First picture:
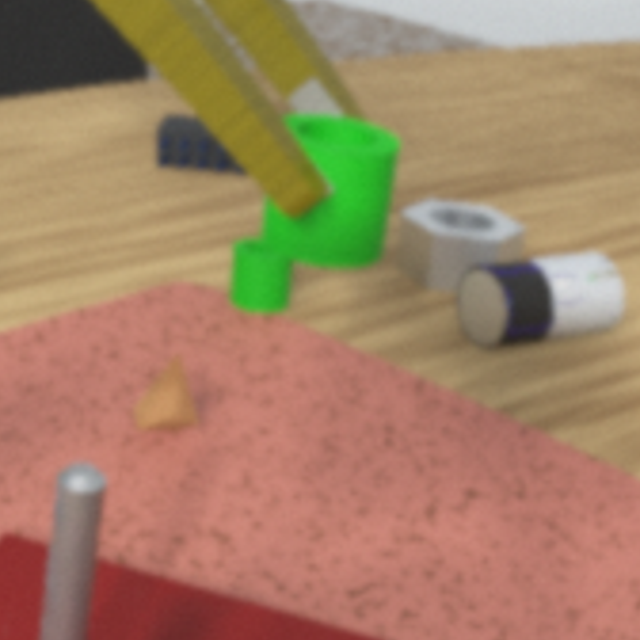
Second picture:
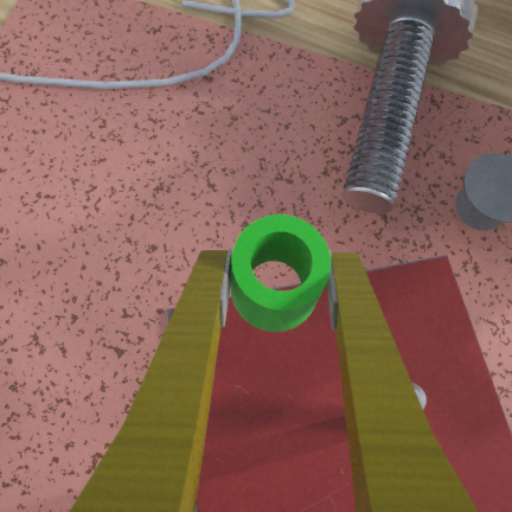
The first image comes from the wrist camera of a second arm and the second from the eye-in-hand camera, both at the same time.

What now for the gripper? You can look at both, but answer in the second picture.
Tilt the held ring's rear end 2° left, pivoting on its leading end. Move the held ring 36.2 mm right and 18.9 mm toward the bottom of the picture. Then guide it straight on.
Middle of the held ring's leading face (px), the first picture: (321, 245)
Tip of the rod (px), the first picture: (82, 469)
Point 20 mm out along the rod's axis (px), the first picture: (95, 350)
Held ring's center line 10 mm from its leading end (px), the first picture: (330, 185)
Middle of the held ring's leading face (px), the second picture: (274, 287)
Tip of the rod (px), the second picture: (412, 397)
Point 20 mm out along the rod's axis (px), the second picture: (433, 385)
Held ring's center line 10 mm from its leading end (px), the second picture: (278, 273)
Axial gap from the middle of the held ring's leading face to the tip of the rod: 32.3 mm
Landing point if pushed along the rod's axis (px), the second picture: (270, 322)
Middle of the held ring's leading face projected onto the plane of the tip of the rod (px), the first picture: (290, 425)
